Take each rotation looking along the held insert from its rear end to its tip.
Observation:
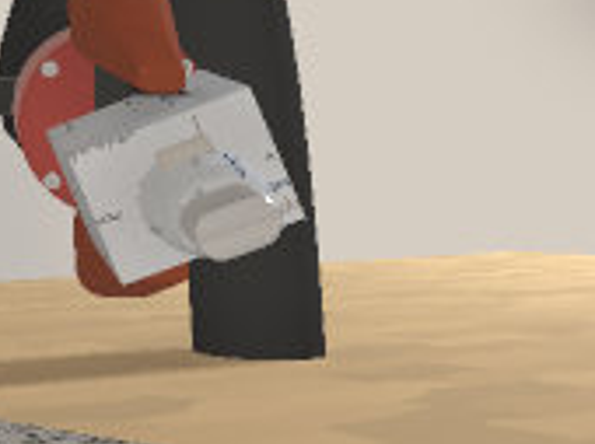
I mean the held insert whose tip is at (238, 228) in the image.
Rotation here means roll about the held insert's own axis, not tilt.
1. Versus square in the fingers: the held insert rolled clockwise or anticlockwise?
clockwise
